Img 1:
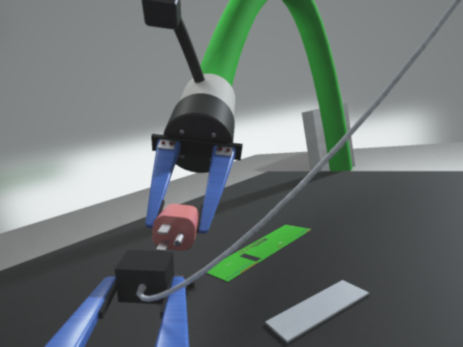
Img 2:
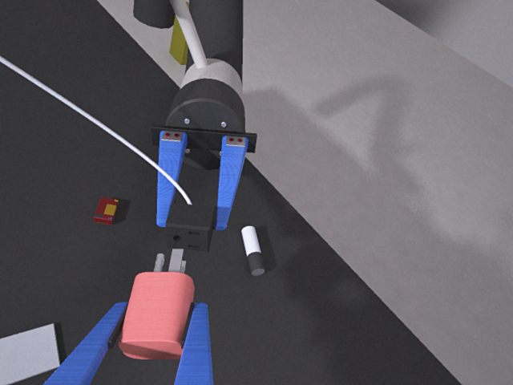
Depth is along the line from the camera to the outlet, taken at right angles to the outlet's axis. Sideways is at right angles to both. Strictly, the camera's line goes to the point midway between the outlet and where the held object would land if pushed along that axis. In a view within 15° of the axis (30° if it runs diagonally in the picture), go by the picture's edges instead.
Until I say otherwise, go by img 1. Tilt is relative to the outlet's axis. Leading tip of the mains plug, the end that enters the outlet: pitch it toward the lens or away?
Away
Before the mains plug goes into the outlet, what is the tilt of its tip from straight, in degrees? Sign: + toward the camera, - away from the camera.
+9°
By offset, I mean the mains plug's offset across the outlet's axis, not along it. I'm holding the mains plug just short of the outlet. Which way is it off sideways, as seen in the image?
Right.
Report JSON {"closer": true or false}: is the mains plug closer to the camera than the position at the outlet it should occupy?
{"closer": true}
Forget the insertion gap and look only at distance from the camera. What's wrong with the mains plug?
Too close to the camera.
